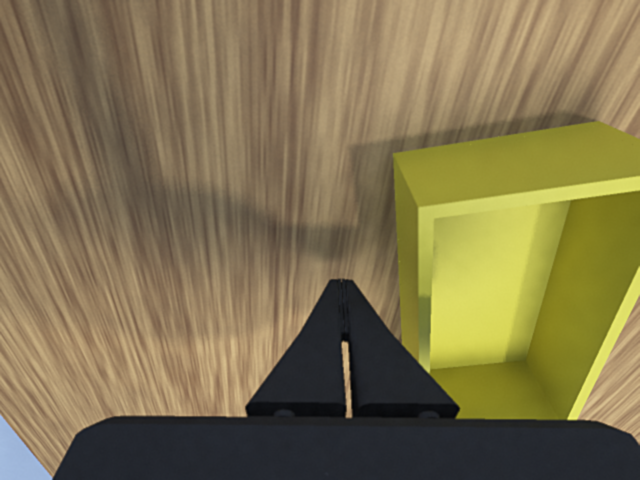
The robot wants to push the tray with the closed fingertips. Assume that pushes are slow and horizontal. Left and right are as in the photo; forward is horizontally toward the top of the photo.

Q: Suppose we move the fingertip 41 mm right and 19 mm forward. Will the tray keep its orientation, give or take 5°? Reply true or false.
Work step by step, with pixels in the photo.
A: The push goes from (340, 283) to (454, 245).
In the photo, it goes mostly right.
The center of mass is at (488, 301). Projected to the push's height, it's at (485, 296).
The push's line passes above the center of mass.
Pushing right, above the center of mass, turns it clockwise.
Answer: false

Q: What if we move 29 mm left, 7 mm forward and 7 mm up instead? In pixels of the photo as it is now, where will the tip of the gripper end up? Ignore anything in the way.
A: (265, 282)
